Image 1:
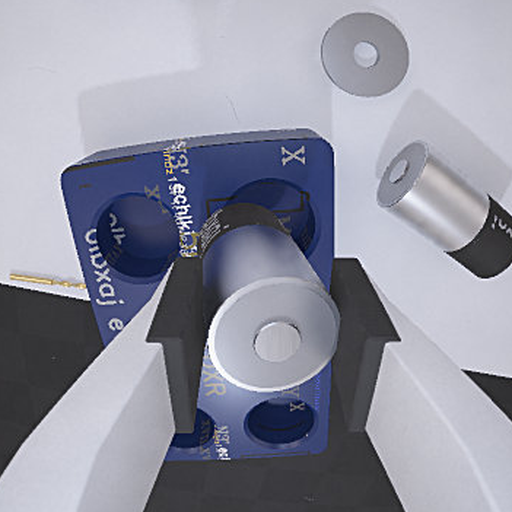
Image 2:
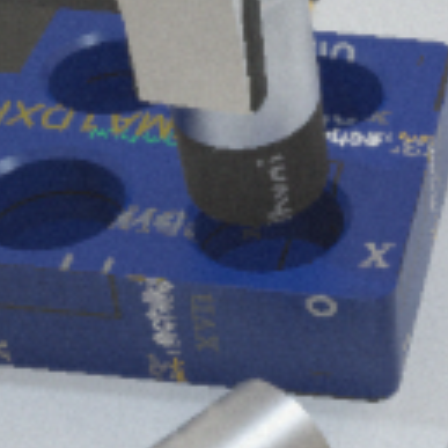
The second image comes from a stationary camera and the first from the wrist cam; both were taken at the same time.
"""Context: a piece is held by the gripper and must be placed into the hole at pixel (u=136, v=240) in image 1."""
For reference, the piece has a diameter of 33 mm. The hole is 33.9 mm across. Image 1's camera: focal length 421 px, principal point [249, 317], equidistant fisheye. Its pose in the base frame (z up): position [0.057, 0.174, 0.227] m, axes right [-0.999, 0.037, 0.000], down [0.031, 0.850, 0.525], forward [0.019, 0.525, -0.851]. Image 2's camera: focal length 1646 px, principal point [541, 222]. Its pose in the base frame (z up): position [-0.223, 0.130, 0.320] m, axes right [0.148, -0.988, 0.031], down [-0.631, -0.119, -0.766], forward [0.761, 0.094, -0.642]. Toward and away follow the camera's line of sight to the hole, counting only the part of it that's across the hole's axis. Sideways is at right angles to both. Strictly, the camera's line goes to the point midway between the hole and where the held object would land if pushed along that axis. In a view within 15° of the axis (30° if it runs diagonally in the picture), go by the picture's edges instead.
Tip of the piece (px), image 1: [242, 246]
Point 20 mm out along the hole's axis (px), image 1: [122, 262]
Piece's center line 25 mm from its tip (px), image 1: [253, 275]
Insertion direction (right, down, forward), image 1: [0.00, -0.53, 0.85]
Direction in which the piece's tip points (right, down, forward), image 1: [-0.15, -0.51, 0.84]
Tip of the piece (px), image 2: [257, 172]
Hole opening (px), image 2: [315, 87]
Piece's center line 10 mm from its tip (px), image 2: [252, 142]
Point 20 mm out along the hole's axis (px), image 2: [310, 19]
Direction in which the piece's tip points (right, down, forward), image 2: [-0.01, 0.66, 0.75]
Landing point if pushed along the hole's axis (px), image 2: [259, 185]
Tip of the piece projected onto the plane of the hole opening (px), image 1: [242, 242]
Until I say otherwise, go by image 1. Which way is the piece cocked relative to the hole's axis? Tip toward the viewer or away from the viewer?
Away
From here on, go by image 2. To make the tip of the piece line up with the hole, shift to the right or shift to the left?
Right
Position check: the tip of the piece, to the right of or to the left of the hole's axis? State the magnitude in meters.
0.015 m left
